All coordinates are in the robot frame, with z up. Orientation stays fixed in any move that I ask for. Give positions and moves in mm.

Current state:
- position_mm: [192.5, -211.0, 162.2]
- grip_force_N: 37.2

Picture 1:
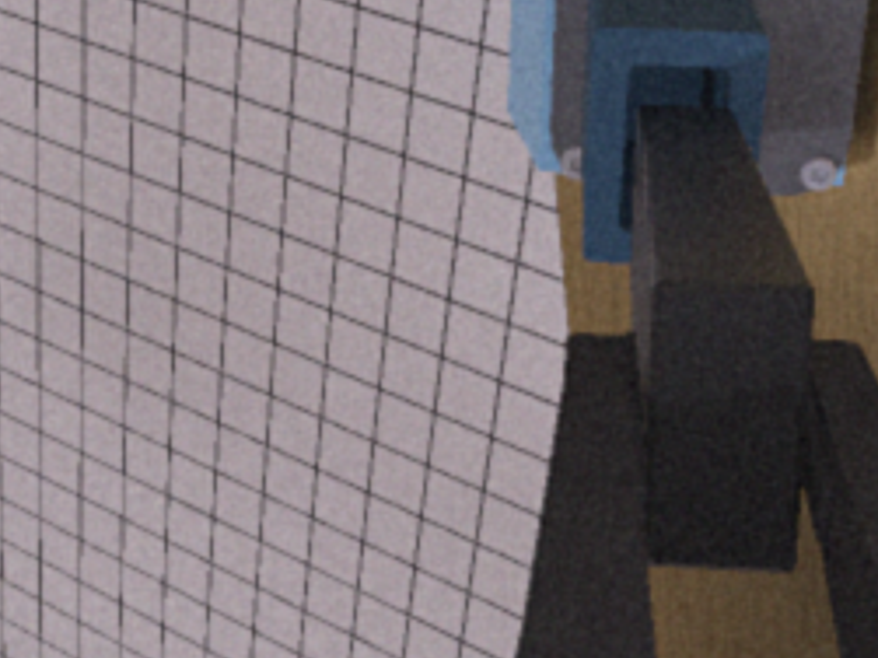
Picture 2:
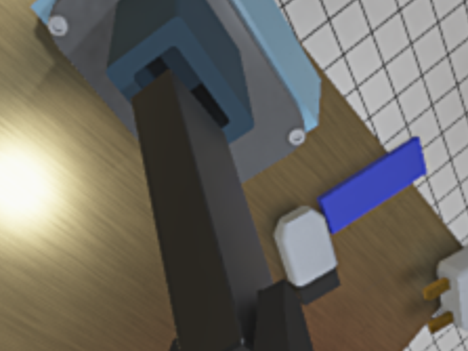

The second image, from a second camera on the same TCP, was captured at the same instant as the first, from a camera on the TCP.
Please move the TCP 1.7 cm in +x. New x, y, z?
[209.5, -211.0, 162.2]

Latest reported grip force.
37.2 N
